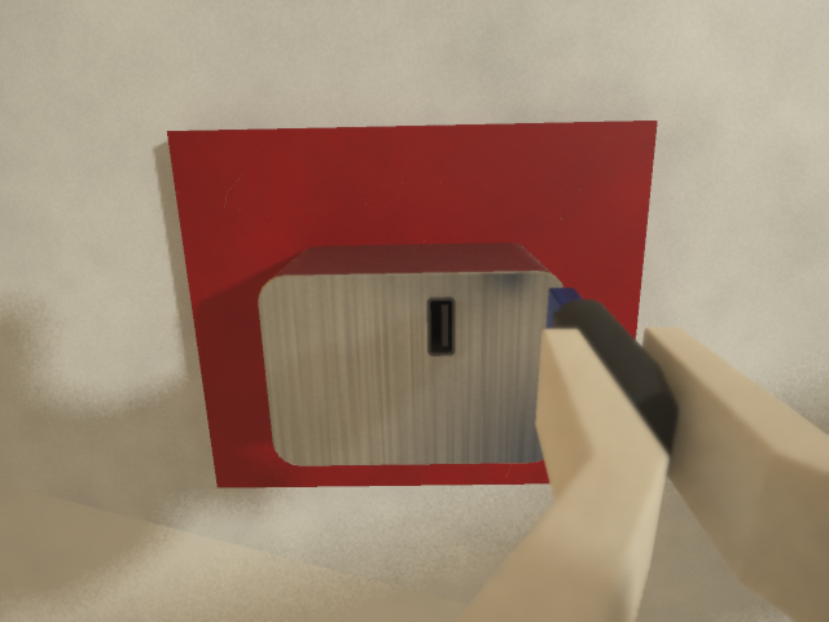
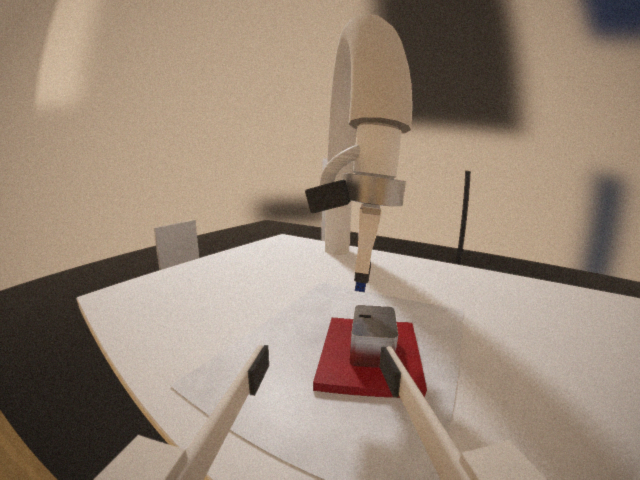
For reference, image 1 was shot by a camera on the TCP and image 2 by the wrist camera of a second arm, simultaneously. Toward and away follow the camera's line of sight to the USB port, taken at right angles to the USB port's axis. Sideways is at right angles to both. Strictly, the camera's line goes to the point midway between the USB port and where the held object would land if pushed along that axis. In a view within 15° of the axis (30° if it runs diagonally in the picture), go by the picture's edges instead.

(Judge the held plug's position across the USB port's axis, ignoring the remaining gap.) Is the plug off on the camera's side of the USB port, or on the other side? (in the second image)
the other side
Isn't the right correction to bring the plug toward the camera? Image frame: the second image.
Yes
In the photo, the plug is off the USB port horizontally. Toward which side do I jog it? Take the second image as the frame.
The right side
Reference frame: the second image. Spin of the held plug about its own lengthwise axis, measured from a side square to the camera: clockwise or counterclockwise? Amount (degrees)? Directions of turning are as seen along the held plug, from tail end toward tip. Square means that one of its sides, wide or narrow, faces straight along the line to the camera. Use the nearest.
Hard to tell from this view: probably between 29° clockwise and 15° counterclockwise. I'd look again from closer, or from another side.
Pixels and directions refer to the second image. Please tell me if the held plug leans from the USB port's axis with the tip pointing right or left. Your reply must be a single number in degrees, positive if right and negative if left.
-5
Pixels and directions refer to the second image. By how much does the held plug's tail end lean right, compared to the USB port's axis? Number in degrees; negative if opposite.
5
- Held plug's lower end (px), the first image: [558, 318]
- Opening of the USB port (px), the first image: [441, 327]
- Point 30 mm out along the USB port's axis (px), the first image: [447, 381]
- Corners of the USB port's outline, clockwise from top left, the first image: [430, 300], [451, 300], [451, 352], [430, 352]
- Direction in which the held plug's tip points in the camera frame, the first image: [0.00, -0.36, 0.93]
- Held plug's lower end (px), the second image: [359, 291]
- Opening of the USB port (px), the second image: [364, 316]
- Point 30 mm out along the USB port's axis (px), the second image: [366, 291]
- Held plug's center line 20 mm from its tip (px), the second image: [362, 274]
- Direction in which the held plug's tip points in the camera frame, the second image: [-0.10, 0.96, 0.27]
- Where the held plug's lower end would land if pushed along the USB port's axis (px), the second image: [358, 307]
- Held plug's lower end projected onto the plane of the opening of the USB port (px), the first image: [535, 290]
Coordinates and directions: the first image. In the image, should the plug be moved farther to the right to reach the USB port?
No
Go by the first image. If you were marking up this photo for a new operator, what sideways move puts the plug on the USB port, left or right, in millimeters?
Left, 22.1 mm
